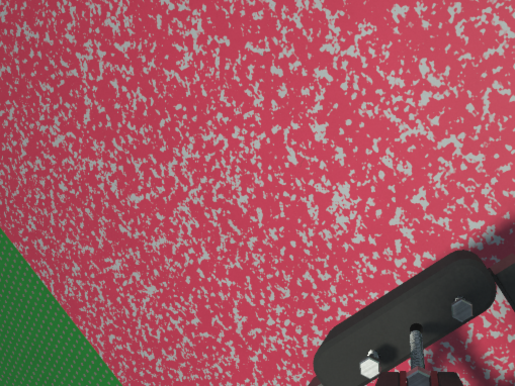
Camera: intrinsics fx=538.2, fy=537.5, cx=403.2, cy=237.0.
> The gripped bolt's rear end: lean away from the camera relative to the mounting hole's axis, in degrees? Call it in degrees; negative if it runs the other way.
5
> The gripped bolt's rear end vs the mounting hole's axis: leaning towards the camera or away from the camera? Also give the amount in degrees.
away, 5 deg
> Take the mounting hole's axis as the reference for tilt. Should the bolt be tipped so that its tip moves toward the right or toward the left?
Its tip should move toward the right.
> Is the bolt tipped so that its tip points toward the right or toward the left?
Its tip points toward the left.
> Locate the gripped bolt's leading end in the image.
(415, 335)
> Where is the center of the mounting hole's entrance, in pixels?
(416, 329)
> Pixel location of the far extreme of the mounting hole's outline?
(415, 336)
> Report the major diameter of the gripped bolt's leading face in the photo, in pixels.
12 px
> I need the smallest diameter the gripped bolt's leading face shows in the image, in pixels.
11 px
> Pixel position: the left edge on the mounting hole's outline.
(409, 329)
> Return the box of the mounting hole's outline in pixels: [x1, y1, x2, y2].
[409, 323, 423, 336]
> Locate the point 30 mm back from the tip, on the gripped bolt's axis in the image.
(418, 379)
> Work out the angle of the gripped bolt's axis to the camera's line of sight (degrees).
22 deg
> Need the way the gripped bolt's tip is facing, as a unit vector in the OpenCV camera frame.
[0.00, -0.20, 0.98]
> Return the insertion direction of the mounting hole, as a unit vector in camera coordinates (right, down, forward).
[0.05, -0.11, 0.99]
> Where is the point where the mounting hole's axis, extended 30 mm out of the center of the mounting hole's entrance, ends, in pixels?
(414, 360)
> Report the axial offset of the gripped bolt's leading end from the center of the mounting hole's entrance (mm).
7.1 mm
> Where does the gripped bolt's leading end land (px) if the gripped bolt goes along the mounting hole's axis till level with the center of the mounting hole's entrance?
(416, 329)
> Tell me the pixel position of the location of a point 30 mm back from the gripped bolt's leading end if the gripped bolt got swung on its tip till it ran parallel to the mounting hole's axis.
(413, 369)
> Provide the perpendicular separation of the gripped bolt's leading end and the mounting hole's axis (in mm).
0.0 mm
